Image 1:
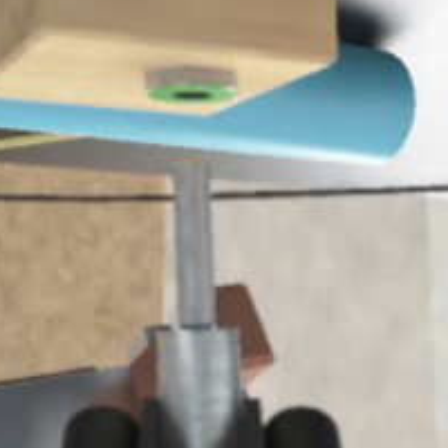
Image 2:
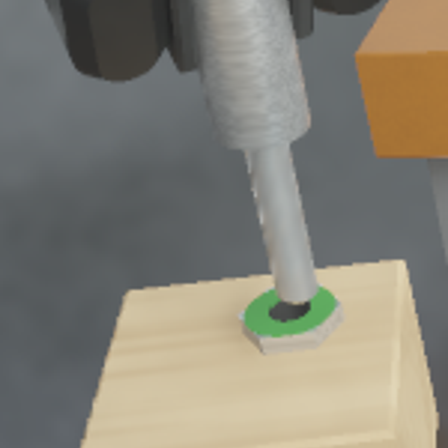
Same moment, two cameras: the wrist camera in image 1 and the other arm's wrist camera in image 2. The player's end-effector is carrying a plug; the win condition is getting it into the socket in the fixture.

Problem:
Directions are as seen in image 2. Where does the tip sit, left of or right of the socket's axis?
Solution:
Right
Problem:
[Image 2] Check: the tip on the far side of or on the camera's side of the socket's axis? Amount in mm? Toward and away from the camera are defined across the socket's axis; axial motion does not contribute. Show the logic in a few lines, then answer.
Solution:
Image 2: tip at (298, 296), socket at (289, 309)
Image 1: tip at (190, 160), socket at (192, 95)
Let g be the gap along the axis, d the offset away from image 2's camera, and s the offset to the right in image 2
s ≈ 1.2 mm
In image 2 it looks 1.1 mm out along the axis: 0.84 g + 0.54 d = 1.1
In image 1 it looks 7.1 mm out along the axis: 0.98 g - 0.2 d + 0.04 s = 7.1
Solving: g = 5.8 mm, d = -7.0 mm
=> Camera's side, 7.0 mm
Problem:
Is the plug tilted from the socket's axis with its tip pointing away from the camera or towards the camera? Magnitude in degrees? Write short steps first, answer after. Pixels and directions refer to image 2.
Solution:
If it were straight, the plug would be seen about 58° from end-on
It's seen about 58° from end-on
Its back end leans 58 - 58 = 0°
=> 0°
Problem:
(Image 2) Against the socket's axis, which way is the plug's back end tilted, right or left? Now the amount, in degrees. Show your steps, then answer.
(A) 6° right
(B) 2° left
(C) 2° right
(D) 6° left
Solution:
Tip at (298, 296)
20 mm back along its center line: (257, 106)
If it were straight, that would be at (249, 109)
The difference has a component of 9.2 px right
At about 11.54 px/mm, that's 9.2 / 11.54 = 0.8 mm
Its back end leans asin(0.8 / 20) = 2° that way, so its tip points left
=> C
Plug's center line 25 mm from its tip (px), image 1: (200, 399)
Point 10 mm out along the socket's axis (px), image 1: (192, 191)
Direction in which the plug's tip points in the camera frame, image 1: [-0.04, -0.98, 0.21]
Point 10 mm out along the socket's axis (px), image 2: (267, 225)
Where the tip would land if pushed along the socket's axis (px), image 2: (311, 344)
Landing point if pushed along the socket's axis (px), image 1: (190, 108)
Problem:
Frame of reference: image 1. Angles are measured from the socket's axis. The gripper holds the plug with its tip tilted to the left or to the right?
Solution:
The tip is tilted to the left.
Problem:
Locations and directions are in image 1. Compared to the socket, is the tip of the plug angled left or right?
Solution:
Left.
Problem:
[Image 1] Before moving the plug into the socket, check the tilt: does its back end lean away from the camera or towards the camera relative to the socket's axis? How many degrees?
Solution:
0°
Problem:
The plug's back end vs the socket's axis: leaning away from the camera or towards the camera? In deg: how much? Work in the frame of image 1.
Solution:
0°
